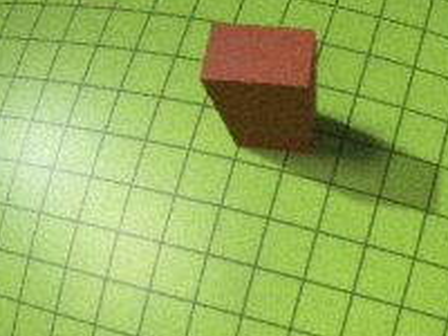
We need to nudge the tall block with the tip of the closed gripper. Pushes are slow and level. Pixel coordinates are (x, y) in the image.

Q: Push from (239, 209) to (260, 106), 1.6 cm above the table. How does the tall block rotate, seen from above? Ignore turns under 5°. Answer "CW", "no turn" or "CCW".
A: CW

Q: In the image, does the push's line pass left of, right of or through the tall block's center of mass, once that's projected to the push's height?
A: Left of it

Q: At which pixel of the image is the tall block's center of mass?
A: (268, 97)

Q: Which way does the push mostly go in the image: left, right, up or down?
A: up
